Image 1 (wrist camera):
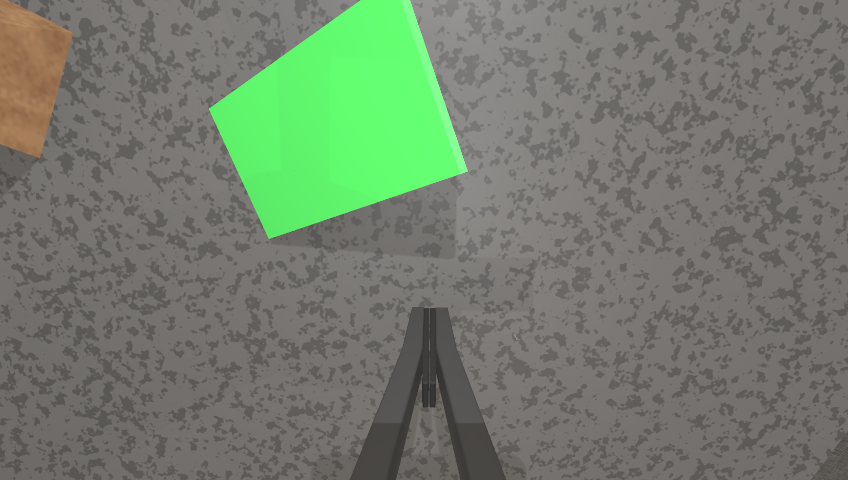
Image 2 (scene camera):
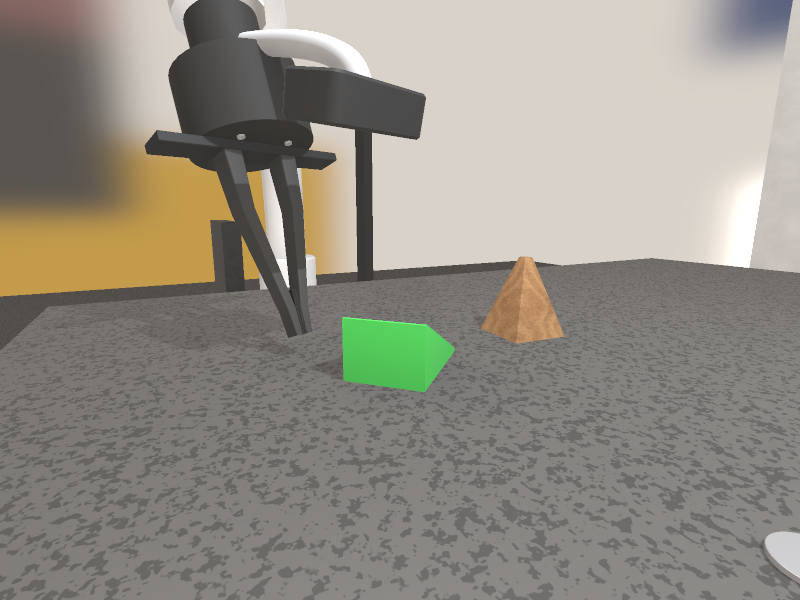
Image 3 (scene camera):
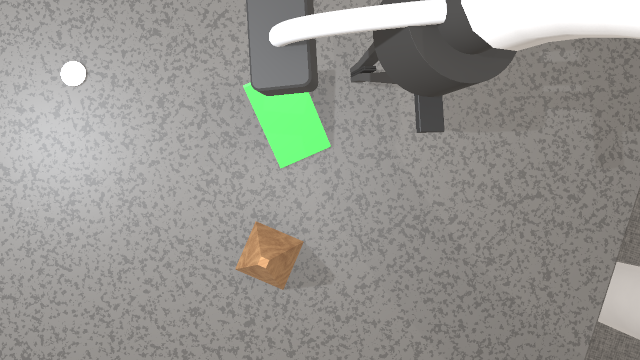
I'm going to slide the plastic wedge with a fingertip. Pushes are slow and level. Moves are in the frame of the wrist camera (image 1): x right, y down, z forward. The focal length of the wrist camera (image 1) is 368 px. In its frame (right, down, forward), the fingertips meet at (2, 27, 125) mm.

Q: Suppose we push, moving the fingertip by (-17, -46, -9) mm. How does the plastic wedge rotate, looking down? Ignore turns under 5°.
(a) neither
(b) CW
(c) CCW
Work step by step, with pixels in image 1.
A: The push goes from (429, 319) to (376, 181).
In image 1, it goes mostly up.
The center of mass is at (357, 125).
The push's line passes through the center of mass.
Pushing up, through the center of mass, slides it with almost no turn.
Answer: a
